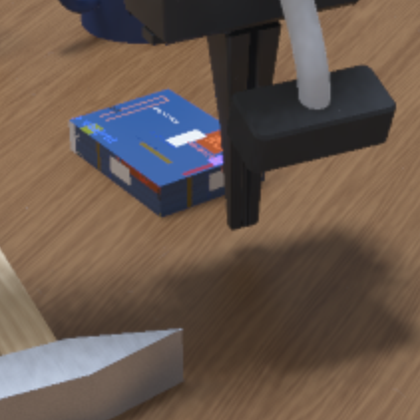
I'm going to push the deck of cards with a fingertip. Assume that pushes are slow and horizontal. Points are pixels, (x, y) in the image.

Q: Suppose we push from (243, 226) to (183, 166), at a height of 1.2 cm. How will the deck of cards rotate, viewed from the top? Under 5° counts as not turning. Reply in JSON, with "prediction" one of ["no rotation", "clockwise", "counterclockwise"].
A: {"prediction": "no rotation"}
